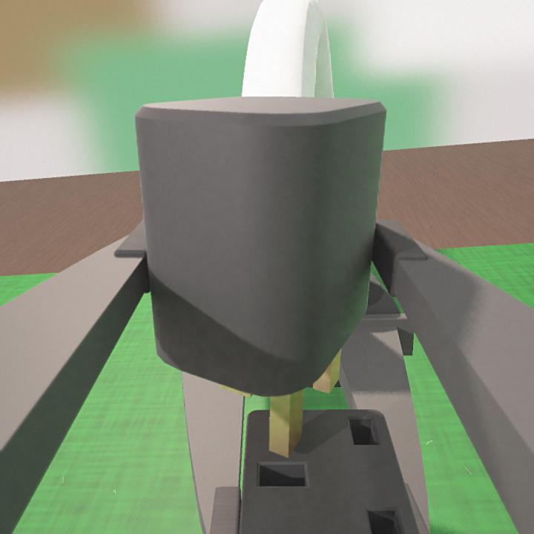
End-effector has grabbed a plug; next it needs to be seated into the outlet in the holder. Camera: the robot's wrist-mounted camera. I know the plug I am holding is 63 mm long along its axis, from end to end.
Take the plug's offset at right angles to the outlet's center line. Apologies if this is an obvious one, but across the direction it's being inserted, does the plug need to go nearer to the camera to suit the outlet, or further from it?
nearer
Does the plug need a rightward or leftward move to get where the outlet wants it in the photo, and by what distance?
Rightward, 11.2 mm
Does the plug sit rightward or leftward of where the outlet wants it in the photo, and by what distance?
Leftward, 11.2 mm
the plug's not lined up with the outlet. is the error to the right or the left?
to the left
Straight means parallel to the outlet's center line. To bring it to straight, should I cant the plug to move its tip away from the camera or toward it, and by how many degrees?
Tip away from the camera, 3°
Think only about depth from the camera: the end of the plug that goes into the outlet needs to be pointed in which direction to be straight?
Away from the camera
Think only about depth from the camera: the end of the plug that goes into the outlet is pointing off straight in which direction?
Toward the camera
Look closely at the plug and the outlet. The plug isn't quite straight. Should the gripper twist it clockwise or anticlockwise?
anticlockwise
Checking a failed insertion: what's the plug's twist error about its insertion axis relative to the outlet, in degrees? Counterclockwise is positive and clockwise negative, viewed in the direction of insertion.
-27°
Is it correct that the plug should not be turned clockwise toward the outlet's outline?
Yes
